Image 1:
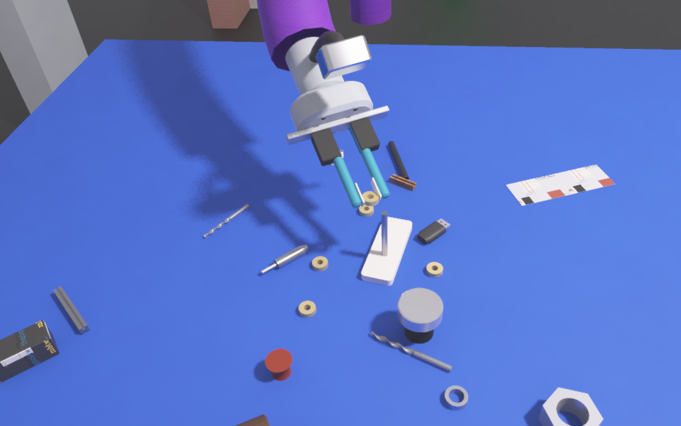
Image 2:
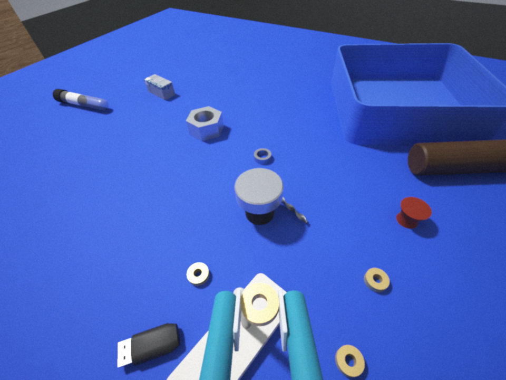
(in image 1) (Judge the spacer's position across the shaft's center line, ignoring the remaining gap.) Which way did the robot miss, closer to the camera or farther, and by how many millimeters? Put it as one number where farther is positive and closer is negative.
+4 mm
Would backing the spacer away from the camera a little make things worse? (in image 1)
Yes
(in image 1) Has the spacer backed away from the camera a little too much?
Yes
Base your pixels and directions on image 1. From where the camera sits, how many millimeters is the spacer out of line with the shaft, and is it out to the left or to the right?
13 mm, to the left
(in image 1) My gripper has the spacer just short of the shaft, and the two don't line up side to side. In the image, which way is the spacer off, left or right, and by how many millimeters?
Left, 13 mm
